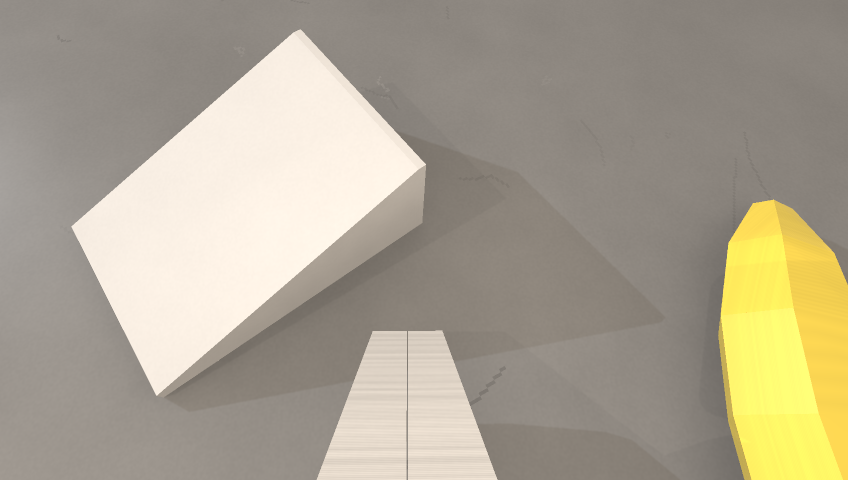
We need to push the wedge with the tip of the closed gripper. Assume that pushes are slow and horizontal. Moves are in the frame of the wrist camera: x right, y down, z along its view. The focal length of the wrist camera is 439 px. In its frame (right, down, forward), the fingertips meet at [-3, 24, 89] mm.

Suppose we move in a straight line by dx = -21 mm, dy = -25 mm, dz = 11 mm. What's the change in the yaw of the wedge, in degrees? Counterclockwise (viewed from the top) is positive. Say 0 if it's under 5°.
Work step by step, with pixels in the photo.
The push goes from [407, 357] to [314, 236].
In the photo, it goes mostly up.
The center of mass is at [277, 189]. Projected to the push's height, it's at [273, 182].
The push's line passes through the center of mass.
Pushing up, through the center of mass, slides it with almost no turn.
Answer: 0

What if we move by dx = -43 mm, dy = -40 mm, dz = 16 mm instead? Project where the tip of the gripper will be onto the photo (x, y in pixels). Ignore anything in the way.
[232, 170]

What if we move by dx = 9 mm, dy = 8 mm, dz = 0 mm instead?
[452, 399]

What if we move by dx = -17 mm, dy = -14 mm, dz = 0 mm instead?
[323, 290]

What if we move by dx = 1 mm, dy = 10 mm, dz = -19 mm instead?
[411, 452]
